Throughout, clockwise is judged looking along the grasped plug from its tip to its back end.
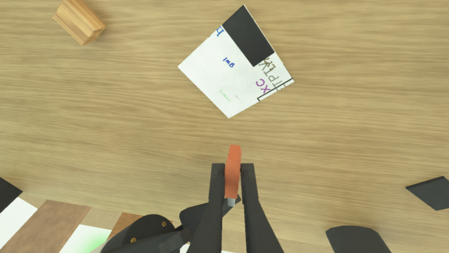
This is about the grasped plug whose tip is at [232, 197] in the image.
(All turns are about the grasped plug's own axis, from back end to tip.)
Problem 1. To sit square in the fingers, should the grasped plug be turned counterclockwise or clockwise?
clockwise
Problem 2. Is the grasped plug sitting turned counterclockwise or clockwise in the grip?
counterclockwise
